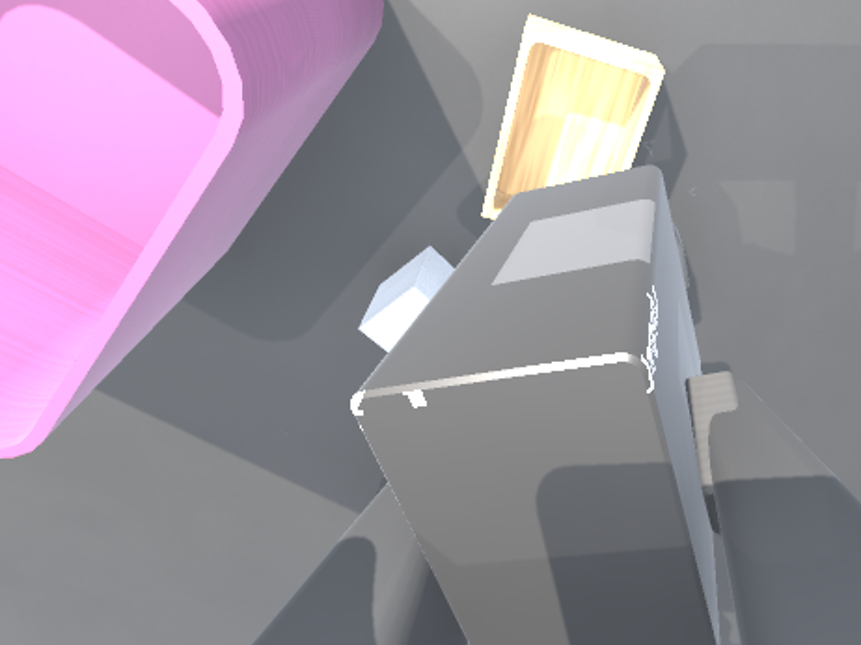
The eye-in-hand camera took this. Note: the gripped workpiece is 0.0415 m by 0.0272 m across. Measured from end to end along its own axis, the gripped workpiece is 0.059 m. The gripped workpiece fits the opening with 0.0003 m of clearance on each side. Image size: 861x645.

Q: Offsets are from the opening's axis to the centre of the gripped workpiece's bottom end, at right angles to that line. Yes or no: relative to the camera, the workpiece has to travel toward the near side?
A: Yes
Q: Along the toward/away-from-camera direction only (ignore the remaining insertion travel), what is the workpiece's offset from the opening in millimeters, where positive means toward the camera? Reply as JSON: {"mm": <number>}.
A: {"mm": -11.2}
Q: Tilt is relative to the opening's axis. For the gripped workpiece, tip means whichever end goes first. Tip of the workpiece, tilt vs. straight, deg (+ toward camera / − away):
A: -7°
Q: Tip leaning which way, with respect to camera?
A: Away from the camera.
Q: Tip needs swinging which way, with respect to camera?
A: Toward the camera.
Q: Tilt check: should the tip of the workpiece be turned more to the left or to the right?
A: left
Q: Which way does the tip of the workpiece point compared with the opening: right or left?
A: Right
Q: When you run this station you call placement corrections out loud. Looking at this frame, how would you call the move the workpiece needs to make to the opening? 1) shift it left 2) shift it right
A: 1
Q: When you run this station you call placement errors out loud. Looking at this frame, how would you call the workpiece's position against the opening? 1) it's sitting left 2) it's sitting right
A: 2
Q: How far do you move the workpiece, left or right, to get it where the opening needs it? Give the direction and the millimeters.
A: 7.2 mm left
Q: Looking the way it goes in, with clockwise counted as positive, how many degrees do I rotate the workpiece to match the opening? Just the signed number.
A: +32
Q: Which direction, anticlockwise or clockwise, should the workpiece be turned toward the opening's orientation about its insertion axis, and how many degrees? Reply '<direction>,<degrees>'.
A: clockwise,32
